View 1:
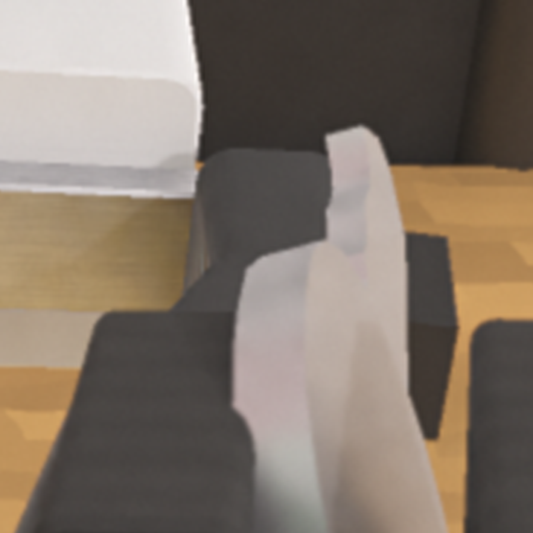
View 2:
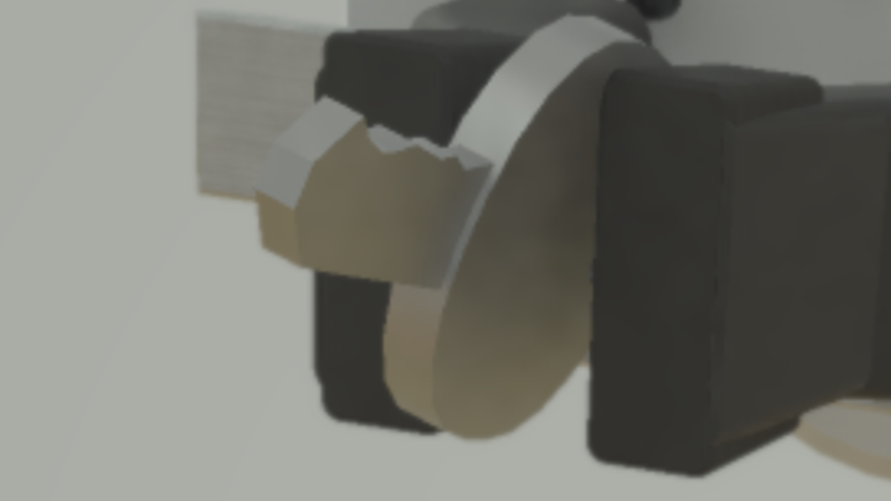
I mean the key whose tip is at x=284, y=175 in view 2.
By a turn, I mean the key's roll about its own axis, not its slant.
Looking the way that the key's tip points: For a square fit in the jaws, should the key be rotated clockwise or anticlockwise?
clockwise
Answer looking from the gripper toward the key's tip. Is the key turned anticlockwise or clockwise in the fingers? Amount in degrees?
anticlockwise, 19°
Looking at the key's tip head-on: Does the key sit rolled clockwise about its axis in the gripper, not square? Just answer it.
yes
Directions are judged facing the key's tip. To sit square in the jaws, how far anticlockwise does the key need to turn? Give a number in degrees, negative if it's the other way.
19
